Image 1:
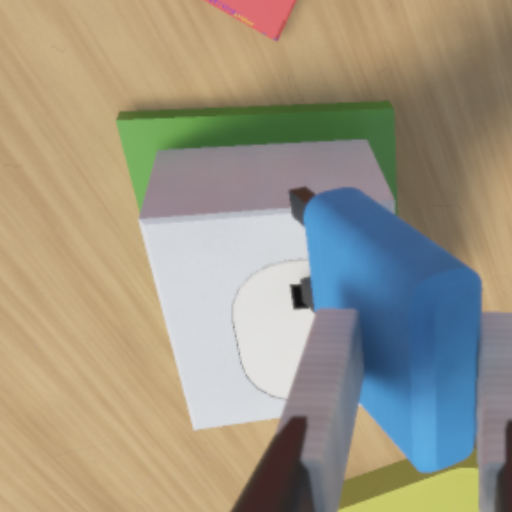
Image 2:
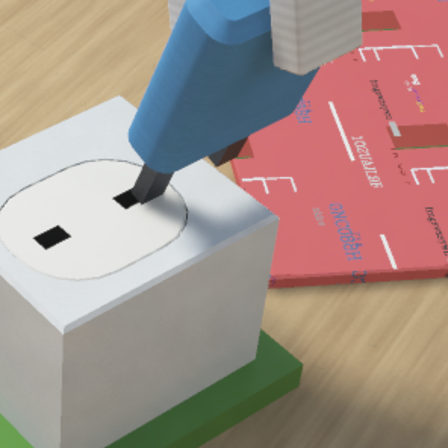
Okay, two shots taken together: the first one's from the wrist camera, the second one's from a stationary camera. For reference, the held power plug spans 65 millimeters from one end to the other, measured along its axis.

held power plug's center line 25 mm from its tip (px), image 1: (351, 290)

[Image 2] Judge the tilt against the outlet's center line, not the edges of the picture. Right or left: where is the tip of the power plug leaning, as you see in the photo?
left

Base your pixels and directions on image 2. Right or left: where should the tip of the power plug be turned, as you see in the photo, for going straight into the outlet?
right
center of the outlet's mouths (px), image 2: (92, 217)
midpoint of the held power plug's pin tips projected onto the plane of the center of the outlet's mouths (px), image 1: (303, 244)

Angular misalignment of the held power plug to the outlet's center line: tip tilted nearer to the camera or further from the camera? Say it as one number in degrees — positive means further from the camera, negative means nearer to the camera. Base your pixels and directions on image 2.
14
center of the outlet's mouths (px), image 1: (306, 334)
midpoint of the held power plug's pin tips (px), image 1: (303, 245)
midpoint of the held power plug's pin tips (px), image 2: (184, 175)
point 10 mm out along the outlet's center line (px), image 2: (93, 181)
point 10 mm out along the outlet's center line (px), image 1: (309, 356)
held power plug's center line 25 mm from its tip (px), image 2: (219, 107)

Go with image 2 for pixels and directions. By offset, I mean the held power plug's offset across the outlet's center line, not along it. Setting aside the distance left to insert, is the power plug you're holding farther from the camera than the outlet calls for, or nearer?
Farther

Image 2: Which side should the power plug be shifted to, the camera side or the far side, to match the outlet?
The camera side, 15.4 mm.
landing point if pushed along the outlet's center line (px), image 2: (183, 178)
